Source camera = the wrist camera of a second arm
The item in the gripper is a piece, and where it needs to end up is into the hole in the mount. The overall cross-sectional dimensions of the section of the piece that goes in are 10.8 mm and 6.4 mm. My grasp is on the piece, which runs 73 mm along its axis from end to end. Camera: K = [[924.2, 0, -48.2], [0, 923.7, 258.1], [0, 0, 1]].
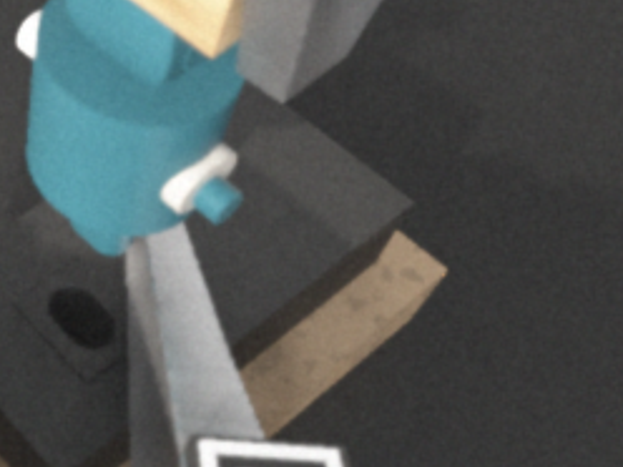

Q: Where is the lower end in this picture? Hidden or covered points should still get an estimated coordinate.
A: [101, 229]
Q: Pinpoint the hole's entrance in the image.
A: [82, 316]
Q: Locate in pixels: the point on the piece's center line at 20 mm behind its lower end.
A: [118, 146]
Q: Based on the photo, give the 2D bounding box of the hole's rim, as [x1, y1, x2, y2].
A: [48, 286, 117, 347]
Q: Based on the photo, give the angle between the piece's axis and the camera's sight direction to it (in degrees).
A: 34
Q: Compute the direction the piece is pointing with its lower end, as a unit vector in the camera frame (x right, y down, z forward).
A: [0.02, 0.53, 0.85]
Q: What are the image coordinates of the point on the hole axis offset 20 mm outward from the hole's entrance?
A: [94, 246]
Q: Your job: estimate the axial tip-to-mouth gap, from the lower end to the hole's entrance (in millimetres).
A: 13.1
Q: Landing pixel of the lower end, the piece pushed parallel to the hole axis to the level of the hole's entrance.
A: [92, 275]
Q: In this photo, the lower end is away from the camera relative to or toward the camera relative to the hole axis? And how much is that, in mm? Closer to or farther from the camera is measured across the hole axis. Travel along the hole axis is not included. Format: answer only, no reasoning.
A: 7.9 mm away
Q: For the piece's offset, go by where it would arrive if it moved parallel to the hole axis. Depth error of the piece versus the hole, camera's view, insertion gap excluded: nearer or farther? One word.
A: farther
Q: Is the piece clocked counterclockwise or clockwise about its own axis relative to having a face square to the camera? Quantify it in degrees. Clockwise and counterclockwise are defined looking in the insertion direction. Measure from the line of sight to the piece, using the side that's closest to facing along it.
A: 36 deg clockwise
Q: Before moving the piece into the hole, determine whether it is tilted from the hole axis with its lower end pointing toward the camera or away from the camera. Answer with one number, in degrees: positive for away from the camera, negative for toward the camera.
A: 1
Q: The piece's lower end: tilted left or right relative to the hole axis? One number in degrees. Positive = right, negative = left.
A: -1
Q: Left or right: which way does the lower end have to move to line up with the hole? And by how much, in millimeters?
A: 0.6 mm left
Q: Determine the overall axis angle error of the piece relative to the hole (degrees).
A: 2
